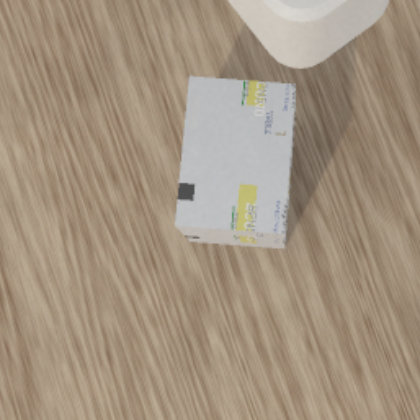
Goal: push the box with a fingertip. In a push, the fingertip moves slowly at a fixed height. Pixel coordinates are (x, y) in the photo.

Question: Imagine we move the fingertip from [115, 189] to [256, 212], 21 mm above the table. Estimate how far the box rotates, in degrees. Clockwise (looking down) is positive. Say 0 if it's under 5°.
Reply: -53
